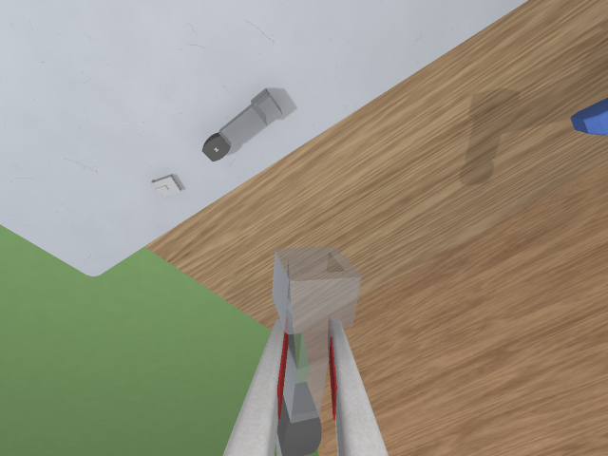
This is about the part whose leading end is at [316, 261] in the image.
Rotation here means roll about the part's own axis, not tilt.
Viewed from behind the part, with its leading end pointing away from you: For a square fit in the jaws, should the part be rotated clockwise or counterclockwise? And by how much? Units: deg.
Counterclockwise, 17.9 degrees
